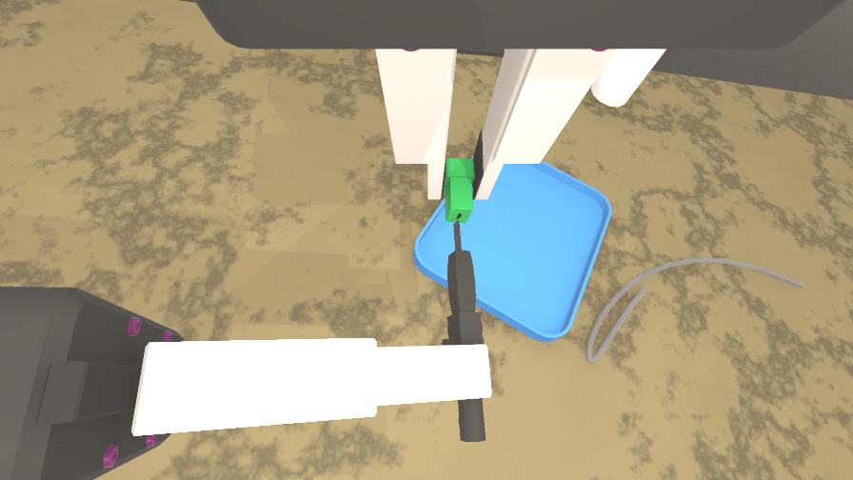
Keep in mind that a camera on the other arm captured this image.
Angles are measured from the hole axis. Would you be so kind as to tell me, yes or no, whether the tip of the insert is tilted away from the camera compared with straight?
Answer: No
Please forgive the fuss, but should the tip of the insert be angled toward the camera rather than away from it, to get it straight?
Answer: No
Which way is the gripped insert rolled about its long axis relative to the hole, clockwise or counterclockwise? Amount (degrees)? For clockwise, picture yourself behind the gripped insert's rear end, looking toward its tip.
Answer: Hard to tell from this view: somewhere between 31 deg clockwise and 7 deg counterclockwise. A closer look or another angle would help.
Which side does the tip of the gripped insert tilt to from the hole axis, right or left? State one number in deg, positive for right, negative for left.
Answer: -1
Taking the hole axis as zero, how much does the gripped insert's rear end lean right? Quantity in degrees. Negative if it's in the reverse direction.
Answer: 1
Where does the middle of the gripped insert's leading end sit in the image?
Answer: (456, 222)
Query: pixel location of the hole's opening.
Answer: (459, 216)
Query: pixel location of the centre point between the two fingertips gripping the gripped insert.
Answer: (475, 370)
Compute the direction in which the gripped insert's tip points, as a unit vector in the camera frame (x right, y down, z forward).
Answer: [-0.05, -0.95, 0.31]
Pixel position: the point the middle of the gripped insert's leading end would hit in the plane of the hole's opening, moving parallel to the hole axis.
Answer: (456, 216)
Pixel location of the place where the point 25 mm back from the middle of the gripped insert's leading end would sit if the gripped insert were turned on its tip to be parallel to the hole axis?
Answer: (459, 277)
